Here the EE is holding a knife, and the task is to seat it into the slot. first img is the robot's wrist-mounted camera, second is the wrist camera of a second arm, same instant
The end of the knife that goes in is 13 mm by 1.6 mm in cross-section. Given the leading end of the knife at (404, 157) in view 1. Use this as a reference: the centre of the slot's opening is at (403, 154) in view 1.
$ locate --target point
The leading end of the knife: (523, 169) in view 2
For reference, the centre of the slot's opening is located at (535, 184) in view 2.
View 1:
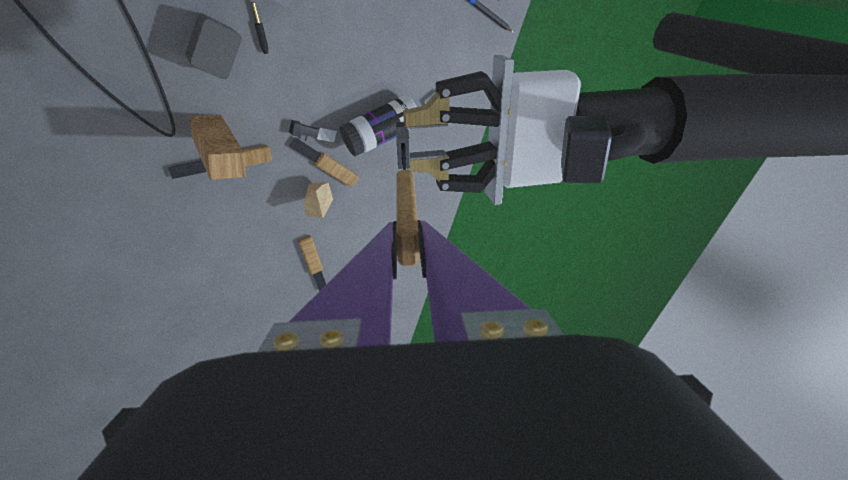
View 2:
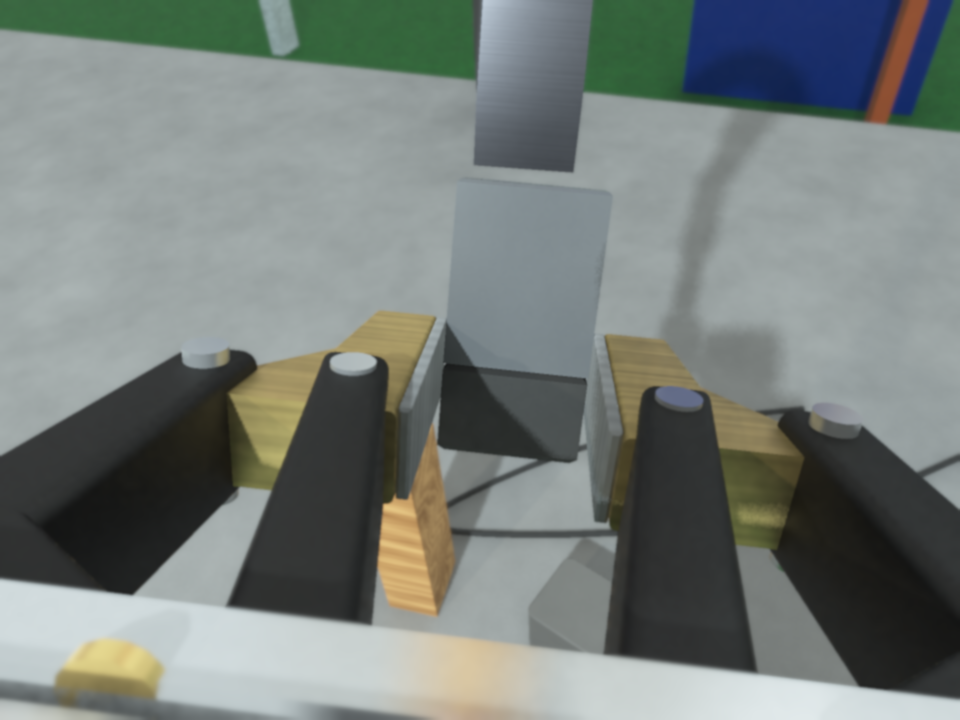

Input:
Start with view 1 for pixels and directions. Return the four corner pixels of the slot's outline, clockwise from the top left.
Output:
(400, 142), (405, 142), (406, 164), (402, 165)

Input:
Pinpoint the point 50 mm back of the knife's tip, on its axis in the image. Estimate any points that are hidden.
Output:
(405, 194)

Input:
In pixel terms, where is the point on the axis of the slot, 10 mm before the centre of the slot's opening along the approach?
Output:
(403, 160)

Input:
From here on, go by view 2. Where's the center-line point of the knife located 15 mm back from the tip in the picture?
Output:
(534, 41)

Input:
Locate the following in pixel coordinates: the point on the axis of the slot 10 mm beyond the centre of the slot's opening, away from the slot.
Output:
(543, 101)

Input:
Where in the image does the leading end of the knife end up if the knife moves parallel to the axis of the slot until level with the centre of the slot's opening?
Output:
(521, 183)

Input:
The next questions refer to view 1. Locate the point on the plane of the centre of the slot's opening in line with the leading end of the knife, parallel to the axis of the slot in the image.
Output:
(404, 156)

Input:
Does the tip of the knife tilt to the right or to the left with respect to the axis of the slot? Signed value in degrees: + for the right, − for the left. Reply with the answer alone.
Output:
0

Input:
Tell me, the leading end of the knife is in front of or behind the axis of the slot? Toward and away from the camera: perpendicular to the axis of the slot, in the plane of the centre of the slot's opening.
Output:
Behind

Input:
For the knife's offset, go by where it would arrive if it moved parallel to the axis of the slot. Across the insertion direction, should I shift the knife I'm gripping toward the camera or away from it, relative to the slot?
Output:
I should shift it toward the camera.

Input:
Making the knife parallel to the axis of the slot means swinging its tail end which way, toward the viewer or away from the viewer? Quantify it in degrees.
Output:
Toward, 1°

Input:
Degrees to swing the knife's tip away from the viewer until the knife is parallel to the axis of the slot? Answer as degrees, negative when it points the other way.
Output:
1

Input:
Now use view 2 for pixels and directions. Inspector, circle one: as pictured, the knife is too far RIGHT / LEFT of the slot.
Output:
Left

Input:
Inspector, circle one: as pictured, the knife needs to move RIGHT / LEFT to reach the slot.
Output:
Right
